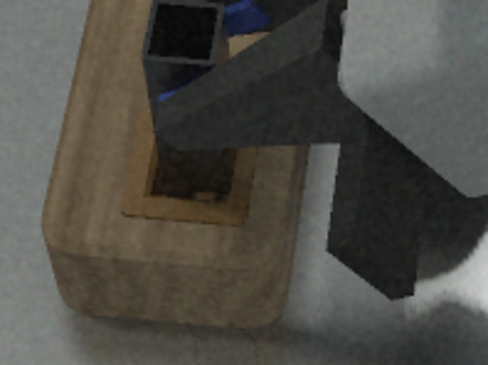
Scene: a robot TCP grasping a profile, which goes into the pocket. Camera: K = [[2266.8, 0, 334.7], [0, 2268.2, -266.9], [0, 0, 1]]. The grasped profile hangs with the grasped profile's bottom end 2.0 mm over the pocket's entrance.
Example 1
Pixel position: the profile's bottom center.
(201, 161)
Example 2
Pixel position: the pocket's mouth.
(191, 163)
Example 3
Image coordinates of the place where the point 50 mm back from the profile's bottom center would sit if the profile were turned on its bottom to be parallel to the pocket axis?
(180, 32)
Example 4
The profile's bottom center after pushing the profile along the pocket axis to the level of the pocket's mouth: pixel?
(202, 166)
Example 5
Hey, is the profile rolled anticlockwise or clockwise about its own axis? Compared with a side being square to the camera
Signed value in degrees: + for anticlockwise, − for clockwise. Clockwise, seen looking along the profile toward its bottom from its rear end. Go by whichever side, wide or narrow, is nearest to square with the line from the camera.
-16
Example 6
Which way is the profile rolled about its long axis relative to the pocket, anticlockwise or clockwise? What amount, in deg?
0 deg
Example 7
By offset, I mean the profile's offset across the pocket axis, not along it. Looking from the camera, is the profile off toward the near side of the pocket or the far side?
Near side
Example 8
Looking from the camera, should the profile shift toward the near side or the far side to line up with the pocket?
Far side
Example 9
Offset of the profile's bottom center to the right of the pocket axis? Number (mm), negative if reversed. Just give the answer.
2.1
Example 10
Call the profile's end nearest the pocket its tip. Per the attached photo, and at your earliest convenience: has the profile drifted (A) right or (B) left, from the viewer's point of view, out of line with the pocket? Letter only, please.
A
